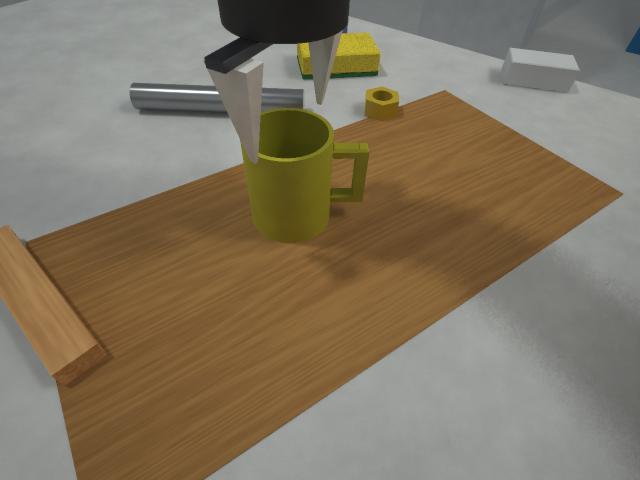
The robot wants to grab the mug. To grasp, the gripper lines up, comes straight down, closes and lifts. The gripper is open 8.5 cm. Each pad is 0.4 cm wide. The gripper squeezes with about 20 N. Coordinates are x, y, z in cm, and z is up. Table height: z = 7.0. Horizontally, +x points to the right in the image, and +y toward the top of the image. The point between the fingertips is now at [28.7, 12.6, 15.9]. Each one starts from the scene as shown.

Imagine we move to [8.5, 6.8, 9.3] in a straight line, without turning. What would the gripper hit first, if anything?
The mug

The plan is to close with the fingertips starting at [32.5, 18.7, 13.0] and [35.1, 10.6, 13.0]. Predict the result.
It's held firmly, and lifts cleanly.

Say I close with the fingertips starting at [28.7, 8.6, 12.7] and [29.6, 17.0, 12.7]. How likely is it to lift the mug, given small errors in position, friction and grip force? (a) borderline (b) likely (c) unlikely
b

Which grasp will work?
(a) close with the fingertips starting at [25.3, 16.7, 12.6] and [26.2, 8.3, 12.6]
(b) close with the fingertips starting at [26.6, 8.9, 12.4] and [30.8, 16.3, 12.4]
(b)

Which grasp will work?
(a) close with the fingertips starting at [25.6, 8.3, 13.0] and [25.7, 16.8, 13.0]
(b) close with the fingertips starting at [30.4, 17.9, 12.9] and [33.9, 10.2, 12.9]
(b)

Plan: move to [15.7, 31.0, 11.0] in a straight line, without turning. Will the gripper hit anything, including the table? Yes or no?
No

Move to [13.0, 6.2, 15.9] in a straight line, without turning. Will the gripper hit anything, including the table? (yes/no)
no

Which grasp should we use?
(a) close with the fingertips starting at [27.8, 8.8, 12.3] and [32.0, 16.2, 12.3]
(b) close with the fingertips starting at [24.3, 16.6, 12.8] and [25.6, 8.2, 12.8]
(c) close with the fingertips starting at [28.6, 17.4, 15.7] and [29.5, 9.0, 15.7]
(a)

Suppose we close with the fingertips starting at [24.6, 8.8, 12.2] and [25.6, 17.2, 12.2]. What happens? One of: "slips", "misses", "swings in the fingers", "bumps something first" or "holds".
slips
